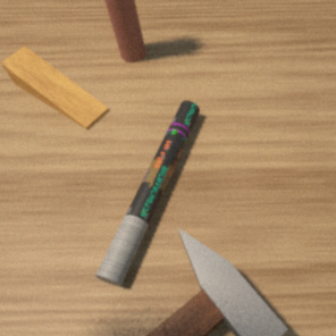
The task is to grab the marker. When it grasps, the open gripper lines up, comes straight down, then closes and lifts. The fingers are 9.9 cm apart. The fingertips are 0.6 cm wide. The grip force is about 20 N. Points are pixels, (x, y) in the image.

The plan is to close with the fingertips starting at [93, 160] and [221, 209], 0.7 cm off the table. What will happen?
It's held firmly, and lifts cleanly.
